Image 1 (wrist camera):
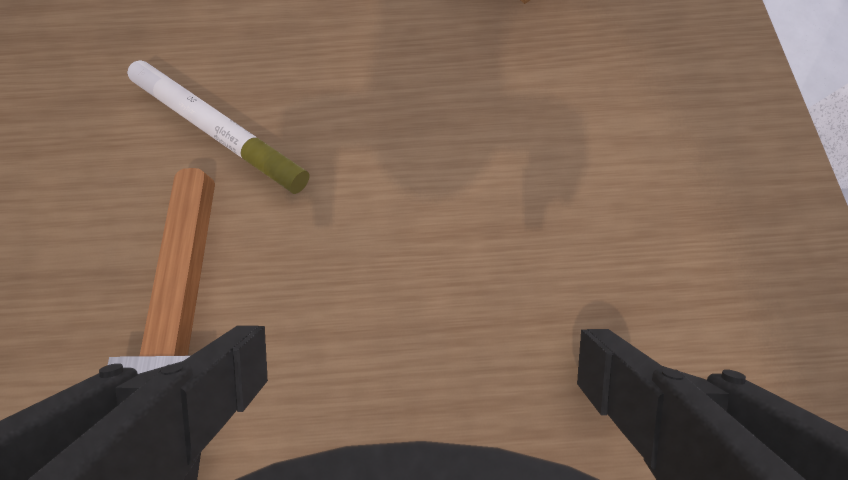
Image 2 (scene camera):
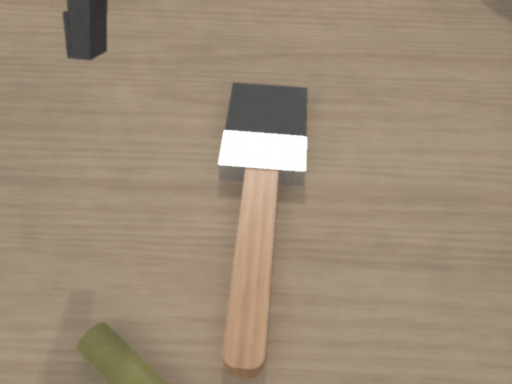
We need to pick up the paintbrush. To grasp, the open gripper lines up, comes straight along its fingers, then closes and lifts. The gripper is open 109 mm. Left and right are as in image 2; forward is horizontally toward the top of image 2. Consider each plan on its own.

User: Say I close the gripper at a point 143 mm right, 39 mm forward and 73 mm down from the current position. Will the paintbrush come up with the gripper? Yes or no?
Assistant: Yes

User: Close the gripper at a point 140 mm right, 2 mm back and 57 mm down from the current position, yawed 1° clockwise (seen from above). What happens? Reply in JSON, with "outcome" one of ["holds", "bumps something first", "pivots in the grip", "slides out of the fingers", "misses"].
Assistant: {"outcome": "misses"}

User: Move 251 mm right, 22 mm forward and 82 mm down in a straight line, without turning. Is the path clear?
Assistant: No.

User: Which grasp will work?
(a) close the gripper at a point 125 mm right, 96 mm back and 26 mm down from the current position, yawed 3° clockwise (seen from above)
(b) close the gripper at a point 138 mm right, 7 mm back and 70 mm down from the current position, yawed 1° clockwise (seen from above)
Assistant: (b)

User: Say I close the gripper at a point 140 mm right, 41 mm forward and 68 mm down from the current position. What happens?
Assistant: It's held firmly, and lifts cleanly.

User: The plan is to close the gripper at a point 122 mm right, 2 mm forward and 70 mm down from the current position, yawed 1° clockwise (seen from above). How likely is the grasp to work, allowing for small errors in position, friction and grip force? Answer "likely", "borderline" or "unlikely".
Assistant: likely

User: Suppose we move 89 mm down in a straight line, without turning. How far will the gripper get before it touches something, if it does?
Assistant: About 76 mm

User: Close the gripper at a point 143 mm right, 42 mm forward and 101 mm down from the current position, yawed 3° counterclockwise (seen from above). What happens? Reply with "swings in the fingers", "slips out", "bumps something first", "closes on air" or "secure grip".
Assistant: bumps something first
